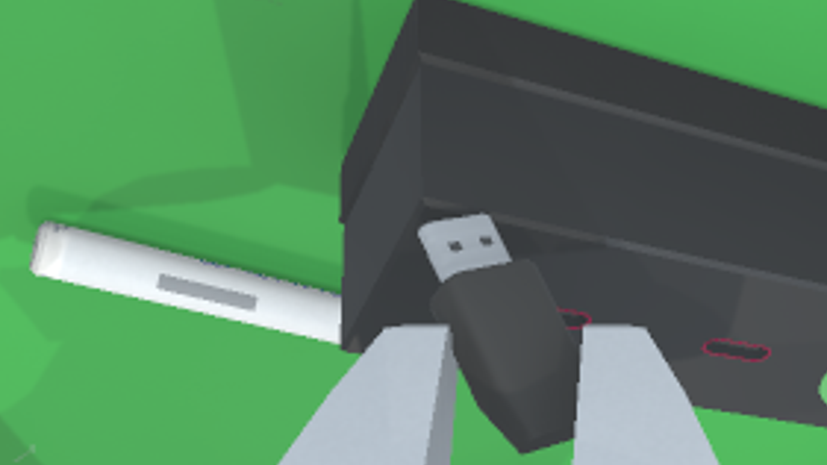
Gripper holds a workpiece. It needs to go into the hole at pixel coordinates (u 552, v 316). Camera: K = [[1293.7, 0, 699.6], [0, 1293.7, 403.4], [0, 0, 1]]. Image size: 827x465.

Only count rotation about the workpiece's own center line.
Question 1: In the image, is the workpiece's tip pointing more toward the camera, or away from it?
Away

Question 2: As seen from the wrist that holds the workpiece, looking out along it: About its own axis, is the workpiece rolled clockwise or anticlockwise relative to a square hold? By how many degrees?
34° clockwise

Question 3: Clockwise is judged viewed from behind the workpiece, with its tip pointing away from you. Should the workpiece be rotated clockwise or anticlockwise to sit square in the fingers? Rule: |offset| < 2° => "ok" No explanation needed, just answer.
Anticlockwise

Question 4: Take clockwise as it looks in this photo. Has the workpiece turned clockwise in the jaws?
Yes
